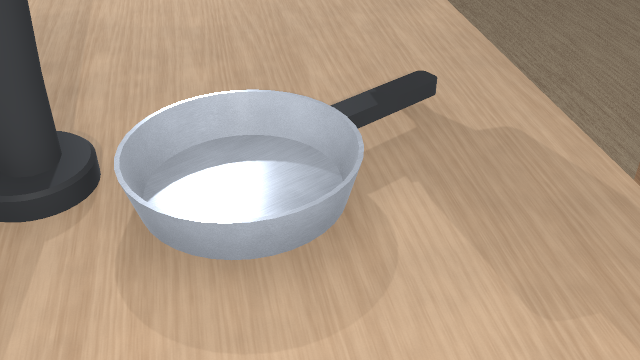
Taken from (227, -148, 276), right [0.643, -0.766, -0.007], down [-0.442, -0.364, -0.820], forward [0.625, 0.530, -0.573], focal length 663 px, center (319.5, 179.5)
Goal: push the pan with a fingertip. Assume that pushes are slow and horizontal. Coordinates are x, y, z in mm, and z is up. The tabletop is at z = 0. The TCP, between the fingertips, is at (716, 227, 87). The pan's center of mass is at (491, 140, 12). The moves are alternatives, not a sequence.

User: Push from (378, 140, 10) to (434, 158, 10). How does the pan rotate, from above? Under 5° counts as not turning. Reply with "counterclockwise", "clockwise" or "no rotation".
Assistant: clockwise

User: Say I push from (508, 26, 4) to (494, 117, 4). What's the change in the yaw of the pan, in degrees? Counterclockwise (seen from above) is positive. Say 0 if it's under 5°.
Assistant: 0

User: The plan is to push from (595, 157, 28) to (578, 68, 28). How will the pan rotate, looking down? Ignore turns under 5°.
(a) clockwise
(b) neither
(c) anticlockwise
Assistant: a

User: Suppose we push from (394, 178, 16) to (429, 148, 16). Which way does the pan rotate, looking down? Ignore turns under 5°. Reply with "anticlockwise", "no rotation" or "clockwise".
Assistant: anticlockwise

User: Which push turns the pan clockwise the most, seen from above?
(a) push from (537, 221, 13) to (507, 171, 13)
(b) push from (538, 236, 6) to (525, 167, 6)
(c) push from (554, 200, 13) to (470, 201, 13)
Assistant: (b)

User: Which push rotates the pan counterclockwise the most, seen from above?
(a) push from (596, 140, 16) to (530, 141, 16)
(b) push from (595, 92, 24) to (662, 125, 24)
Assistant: (b)

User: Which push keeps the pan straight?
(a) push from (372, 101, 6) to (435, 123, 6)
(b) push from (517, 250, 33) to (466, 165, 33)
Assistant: (a)
